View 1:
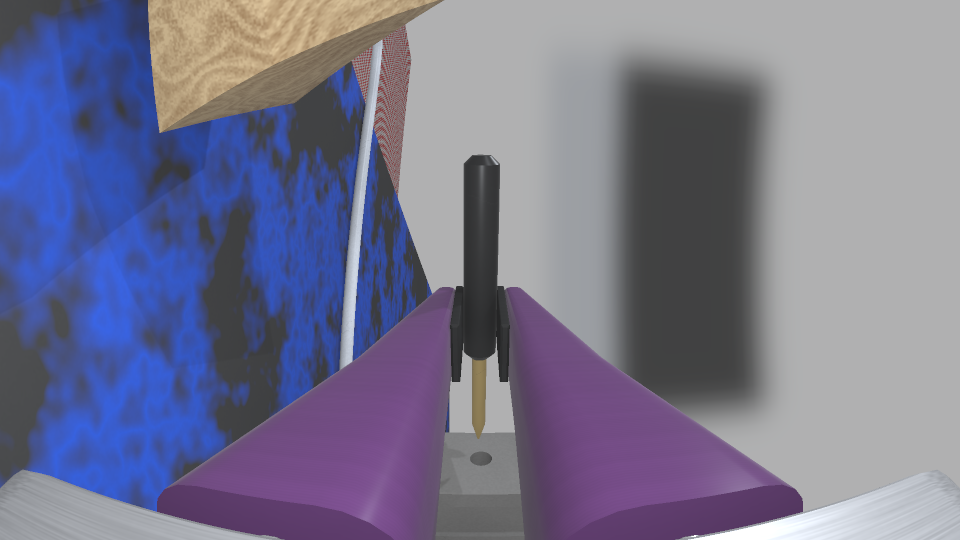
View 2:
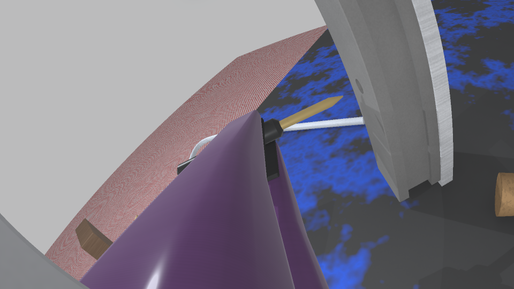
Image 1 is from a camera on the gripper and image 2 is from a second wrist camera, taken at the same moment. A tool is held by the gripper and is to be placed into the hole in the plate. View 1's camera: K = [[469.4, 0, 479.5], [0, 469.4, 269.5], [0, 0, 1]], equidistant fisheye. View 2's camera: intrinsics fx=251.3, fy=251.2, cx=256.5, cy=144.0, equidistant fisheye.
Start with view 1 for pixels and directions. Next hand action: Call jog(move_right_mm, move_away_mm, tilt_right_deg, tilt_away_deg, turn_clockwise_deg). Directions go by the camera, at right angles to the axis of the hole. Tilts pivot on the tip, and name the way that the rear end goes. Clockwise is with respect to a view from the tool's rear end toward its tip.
jog(0.8, 0.0, -1, 0, 0)
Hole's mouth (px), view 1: (480, 458)
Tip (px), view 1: (478, 438)
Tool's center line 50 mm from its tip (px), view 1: (480, 284)
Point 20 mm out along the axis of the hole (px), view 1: (481, 407)
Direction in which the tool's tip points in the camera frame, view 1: [-0.01, 0.95, 0.31]
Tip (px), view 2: (342, 96)
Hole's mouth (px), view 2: (359, 86)
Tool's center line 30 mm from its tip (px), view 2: (278, 126)
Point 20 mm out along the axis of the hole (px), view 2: (317, 106)
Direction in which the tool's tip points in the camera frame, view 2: [0.88, -0.42, -0.23]
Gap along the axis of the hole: 8.2 mm
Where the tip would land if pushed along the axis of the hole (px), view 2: (359, 87)
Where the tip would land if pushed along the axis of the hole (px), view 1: (478, 458)

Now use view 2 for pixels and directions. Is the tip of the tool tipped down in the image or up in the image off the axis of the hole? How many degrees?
Down, 1°
